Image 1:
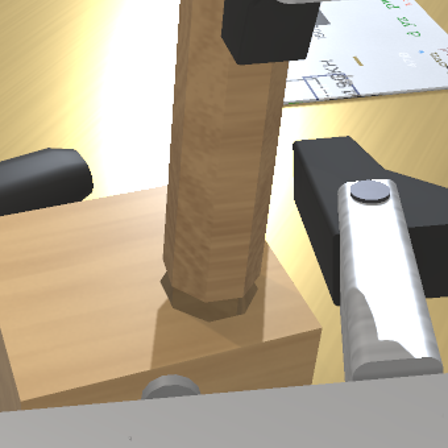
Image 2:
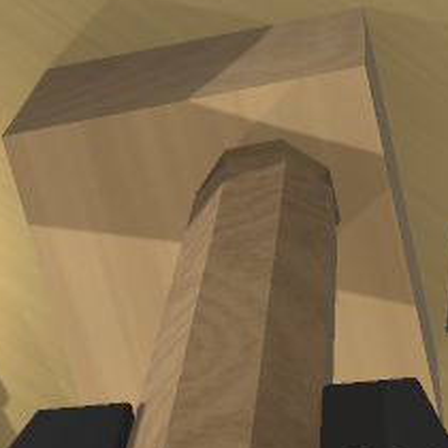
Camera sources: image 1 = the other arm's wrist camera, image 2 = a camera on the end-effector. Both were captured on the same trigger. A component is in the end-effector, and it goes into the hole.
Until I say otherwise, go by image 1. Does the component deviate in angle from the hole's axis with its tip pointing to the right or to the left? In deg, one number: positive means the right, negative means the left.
0
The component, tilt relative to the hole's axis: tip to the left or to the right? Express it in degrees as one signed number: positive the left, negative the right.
0
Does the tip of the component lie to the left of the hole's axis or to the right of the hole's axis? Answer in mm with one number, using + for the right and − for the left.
0.1
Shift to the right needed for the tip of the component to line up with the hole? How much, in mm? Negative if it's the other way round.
-0.1
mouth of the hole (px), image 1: [208, 285]
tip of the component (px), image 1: [211, 266]
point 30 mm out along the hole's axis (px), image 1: [222, 146]
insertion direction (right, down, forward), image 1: [-0.03, 0.86, 0.51]
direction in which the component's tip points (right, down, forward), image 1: [-0.03, 0.86, 0.51]
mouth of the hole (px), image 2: [268, 207]
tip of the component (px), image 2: [266, 220]
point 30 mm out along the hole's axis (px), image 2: [252, 316]
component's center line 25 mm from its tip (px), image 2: [252, 312]
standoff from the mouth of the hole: 4.2 mm
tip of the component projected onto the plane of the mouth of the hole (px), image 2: [268, 206]
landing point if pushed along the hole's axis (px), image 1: [209, 284]
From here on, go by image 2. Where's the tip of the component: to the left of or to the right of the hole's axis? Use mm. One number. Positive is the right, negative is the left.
0.0
